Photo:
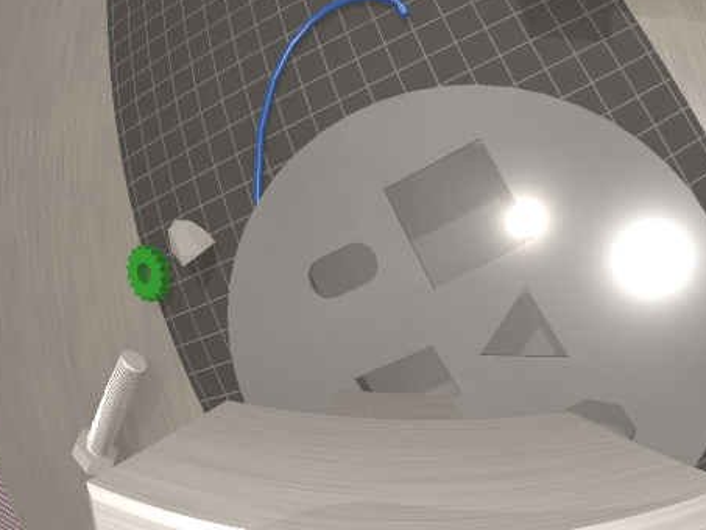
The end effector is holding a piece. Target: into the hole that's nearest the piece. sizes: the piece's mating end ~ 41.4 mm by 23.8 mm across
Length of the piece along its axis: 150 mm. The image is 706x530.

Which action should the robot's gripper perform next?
Tilt the piece's back end 16.6° to the left and 8.7° toward the bottom of the picture, pivoting on its tip. Twist it 29.0° anticlockwise, as seen from its back end. Shift the piece 5.2 mm to the left. Then guide it straight in.
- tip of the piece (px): (391,422)
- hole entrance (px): (405,387)
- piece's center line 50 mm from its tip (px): (396,465)
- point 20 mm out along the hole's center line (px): (393,402)
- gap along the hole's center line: 41.7 mm
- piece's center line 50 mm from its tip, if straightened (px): (345,482)
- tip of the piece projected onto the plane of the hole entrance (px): (416,388)
